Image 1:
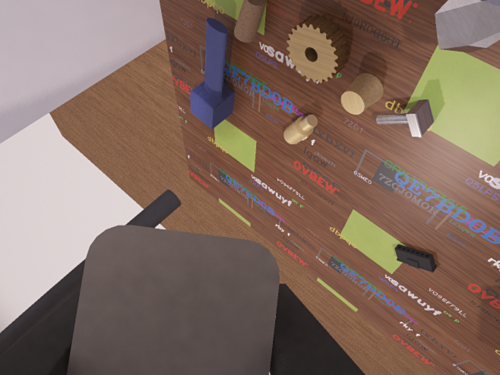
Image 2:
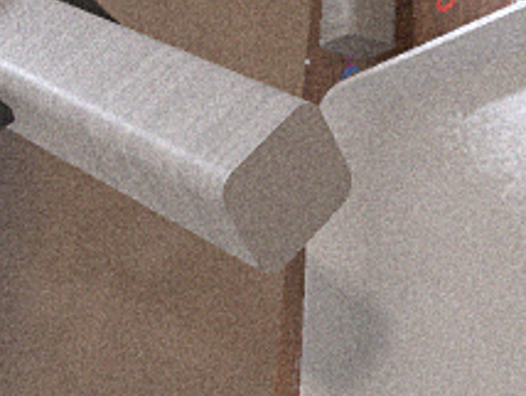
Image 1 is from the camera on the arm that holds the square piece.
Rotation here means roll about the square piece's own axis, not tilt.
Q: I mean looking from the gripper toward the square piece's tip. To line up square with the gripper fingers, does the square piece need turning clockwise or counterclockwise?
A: counterclockwise
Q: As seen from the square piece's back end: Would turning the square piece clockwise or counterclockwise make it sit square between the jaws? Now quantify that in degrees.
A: counterclockwise, 9°
